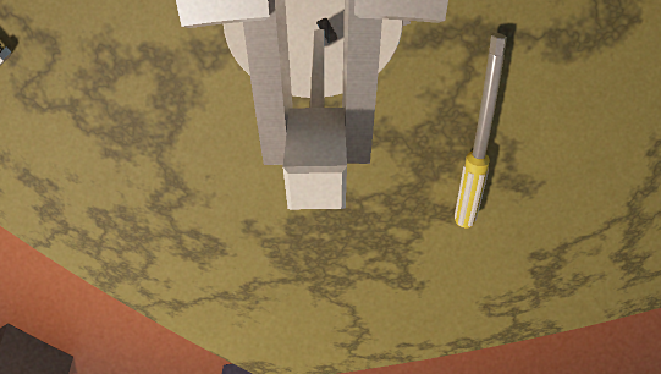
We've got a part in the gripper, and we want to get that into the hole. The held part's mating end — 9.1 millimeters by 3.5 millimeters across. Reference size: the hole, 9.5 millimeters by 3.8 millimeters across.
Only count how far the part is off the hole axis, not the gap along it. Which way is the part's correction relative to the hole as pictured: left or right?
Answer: Right
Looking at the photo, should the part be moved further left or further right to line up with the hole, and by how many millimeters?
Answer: Further right, 2.8 mm
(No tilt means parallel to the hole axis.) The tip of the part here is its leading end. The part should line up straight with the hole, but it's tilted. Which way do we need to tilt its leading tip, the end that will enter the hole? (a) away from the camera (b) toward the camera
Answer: a
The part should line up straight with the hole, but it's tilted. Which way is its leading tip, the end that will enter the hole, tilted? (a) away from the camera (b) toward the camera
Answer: b
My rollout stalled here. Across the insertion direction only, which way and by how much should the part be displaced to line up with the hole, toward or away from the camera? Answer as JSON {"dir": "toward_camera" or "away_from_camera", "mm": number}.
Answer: {"dir": "toward_camera", "mm": 3.2}
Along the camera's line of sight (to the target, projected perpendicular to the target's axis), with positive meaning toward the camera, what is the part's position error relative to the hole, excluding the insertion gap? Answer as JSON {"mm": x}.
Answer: {"mm": -3.2}
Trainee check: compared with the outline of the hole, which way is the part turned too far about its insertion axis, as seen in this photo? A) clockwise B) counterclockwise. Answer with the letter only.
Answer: A
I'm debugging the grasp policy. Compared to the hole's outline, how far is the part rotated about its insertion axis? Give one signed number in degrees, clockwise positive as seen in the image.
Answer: 26°
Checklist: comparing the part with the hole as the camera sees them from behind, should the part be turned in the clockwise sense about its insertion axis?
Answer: No
